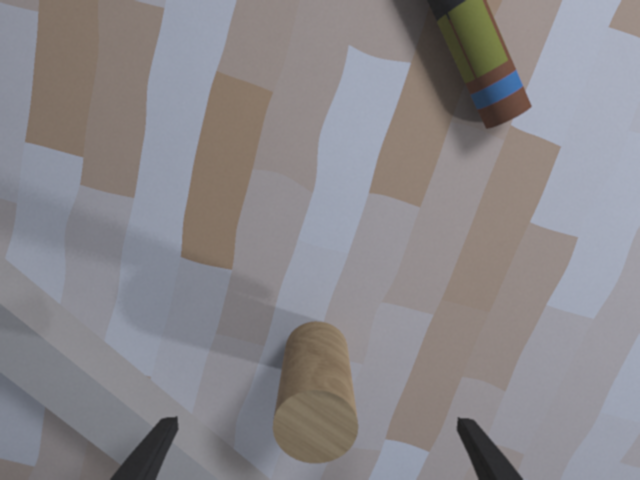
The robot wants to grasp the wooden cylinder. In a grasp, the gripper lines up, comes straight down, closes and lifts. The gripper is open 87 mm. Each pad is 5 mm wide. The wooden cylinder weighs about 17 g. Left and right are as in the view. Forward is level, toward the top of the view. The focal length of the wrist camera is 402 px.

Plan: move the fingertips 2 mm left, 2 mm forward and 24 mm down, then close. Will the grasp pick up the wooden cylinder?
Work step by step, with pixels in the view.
Open fingertips: (195, 374) and (431, 375)
Their height above the table: 26 mm
Way in: clear.
The fingers overlap it by 23 mm from their tips.
Width at the pads: 26 mm
Once gripped, the pads press on it about 10° from head-on.
Weight: about 17 g
Center of mass: (316, 382), 4 mm horizontally from the middle of where it's gripped
The pads can hold that.
Answer: Yes.
